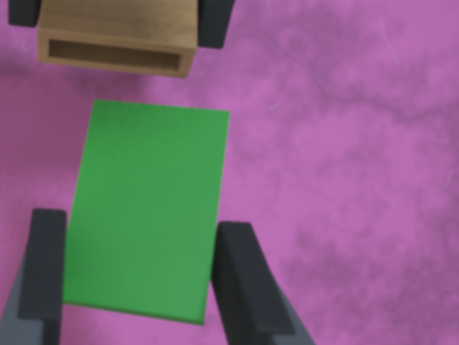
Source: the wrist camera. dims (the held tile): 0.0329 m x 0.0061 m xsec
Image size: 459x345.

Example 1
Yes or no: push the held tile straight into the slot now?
No. Swing the held tile's back end 6° to the right and 9° nearer to the camera, pivoting on its tip. Twist it 12° clockwise, as seen from its back end. Shift the held tile 12.2 mm to the left and 5.5 mm nearer to the camera. Then guide it straight in.
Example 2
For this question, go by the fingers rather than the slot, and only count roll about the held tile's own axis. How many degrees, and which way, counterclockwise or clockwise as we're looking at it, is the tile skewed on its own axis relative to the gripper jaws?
13 degrees counterclockwise
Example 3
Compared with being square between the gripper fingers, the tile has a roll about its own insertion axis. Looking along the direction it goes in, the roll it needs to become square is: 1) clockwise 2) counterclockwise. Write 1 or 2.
1
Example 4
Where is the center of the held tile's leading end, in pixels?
(161, 110)
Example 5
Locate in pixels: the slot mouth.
(114, 55)
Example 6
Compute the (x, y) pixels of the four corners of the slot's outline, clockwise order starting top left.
(48, 38), (183, 54), (178, 71), (48, 56)
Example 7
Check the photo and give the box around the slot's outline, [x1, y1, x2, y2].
[48, 38, 183, 71]
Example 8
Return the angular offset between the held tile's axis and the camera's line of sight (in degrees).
61°
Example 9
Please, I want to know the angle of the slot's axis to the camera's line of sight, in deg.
47°
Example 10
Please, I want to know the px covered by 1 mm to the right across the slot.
4.0
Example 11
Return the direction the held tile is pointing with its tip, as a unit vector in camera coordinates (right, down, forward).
[0.18, -0.93, 0.32]
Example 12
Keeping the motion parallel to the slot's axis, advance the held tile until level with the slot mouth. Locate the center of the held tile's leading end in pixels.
(162, 72)
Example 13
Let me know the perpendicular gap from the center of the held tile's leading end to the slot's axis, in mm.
13.4 mm
